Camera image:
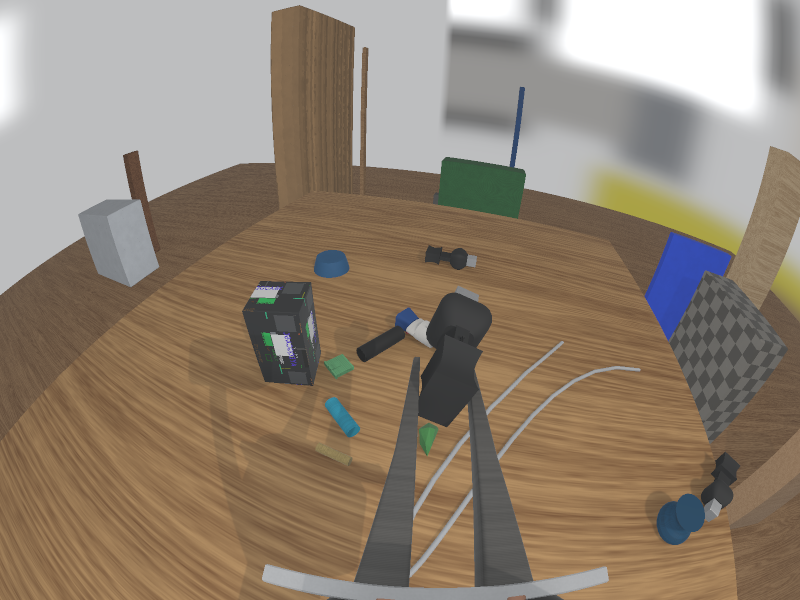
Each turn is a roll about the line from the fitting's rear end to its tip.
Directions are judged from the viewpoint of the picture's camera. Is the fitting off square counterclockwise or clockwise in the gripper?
Clockwise
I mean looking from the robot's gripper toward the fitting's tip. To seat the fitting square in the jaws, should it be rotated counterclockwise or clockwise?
Counterclockwise
